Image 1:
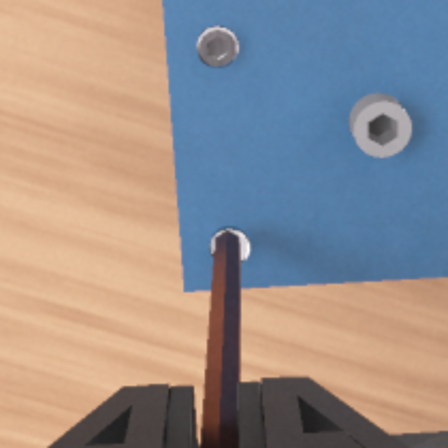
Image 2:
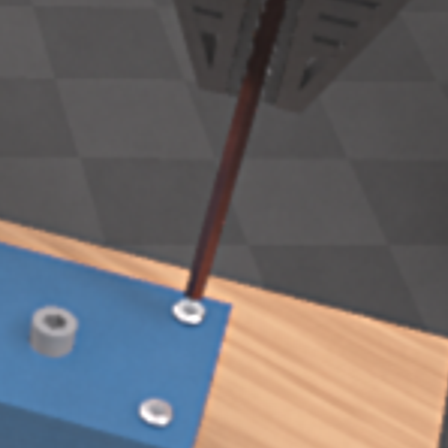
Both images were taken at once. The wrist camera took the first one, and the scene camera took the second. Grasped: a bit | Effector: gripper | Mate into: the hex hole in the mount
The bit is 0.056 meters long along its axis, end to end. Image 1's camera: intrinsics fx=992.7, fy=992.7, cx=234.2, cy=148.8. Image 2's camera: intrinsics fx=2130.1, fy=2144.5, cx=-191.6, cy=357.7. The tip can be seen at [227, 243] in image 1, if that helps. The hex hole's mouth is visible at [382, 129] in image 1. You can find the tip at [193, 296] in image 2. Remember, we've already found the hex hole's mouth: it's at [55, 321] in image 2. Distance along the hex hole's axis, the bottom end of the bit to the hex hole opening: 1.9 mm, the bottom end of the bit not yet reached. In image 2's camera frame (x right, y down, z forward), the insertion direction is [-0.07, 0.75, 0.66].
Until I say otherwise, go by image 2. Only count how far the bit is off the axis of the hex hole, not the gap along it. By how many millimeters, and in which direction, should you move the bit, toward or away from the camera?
9.5 mm toward the camera
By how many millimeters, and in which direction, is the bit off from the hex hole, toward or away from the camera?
9.5 mm away from the camera
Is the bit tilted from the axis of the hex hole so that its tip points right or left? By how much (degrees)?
1° left
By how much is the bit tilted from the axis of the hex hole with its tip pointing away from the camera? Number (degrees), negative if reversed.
0
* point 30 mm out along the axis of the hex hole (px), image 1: [446, 232]
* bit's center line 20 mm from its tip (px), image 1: [224, 328]
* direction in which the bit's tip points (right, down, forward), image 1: [0.01, -0.28, 0.96]
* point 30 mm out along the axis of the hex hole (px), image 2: [89, 142]
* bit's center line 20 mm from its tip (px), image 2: [225, 180]
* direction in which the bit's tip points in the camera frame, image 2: [-0.10, 0.74, 0.66]
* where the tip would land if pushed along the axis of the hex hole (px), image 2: [190, 306]
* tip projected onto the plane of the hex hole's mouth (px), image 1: [227, 236]
